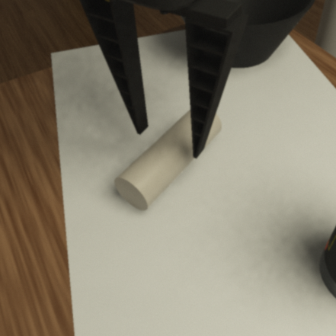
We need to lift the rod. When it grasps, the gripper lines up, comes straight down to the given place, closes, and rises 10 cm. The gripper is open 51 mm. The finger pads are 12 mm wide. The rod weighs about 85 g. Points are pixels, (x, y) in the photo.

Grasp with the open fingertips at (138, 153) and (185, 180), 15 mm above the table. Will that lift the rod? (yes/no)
yes
